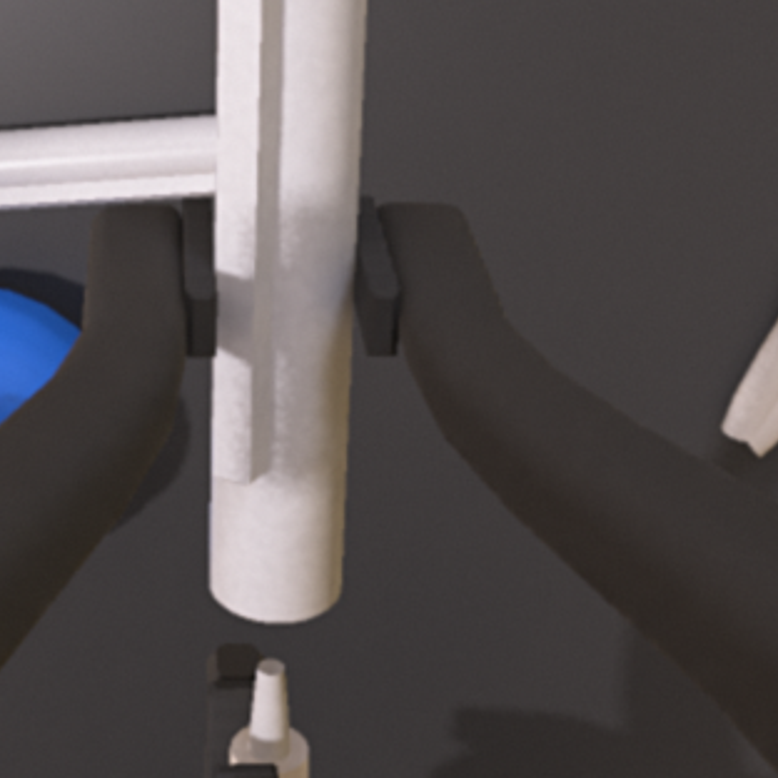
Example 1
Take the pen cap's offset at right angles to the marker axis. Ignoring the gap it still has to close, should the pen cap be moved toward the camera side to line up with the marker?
No

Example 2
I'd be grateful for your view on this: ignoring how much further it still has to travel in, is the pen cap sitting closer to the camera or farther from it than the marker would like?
closer

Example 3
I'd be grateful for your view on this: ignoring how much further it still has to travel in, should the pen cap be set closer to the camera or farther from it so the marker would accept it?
farther
